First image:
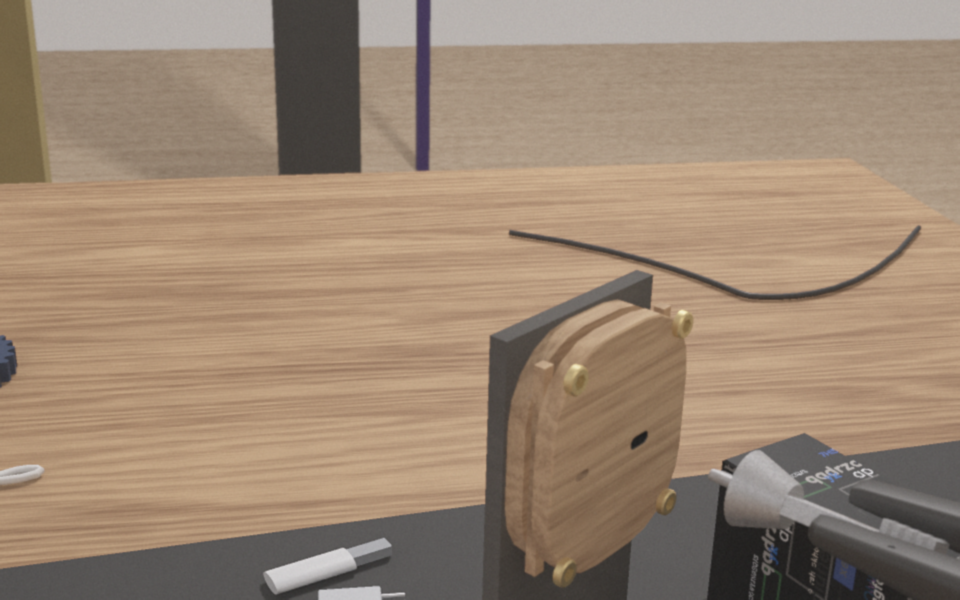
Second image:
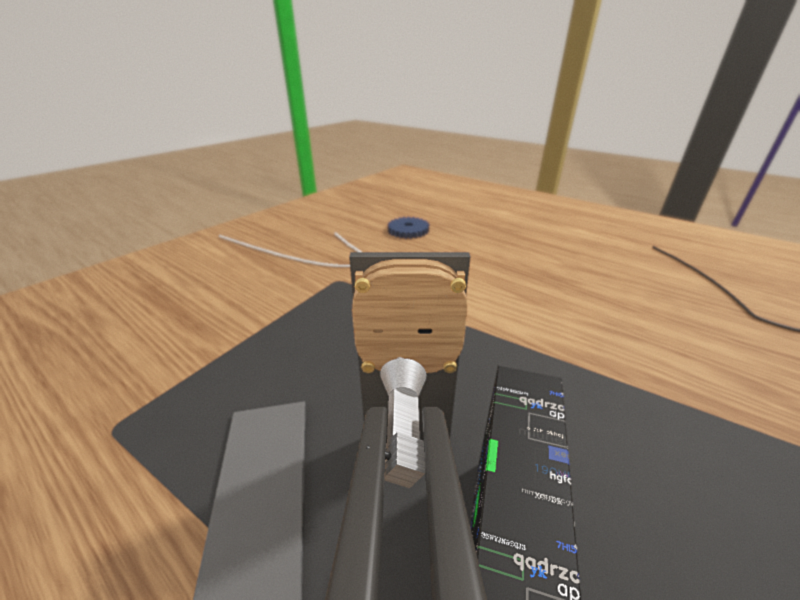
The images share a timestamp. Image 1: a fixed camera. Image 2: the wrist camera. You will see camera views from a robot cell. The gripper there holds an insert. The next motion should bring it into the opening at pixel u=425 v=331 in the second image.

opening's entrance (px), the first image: (639, 440)
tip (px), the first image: (714, 475)
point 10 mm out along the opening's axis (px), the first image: (676, 455)
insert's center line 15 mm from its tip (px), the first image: (779, 501)
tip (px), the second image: (403, 361)
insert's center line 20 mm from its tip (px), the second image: (403, 401)
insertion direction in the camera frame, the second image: [0.00, -0.55, 0.83]
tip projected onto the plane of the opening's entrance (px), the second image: (403, 321)
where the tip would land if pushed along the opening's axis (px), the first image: (615, 434)
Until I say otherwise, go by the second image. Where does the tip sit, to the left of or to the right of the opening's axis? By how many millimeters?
left, 9.6 mm
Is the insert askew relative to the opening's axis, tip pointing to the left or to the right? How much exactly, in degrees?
0°
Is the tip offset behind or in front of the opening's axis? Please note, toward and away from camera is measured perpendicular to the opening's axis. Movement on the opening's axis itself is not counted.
in front
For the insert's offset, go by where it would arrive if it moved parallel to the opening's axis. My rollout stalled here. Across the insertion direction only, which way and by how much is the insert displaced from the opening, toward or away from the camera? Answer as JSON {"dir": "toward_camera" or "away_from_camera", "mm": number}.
{"dir": "toward_camera", "mm": 5.9}
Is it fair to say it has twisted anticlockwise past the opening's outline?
No
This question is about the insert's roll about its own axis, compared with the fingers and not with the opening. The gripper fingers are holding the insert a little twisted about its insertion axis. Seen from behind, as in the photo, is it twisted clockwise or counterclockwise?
Clockwise
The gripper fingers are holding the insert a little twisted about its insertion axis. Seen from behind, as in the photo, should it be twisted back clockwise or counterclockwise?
Counterclockwise
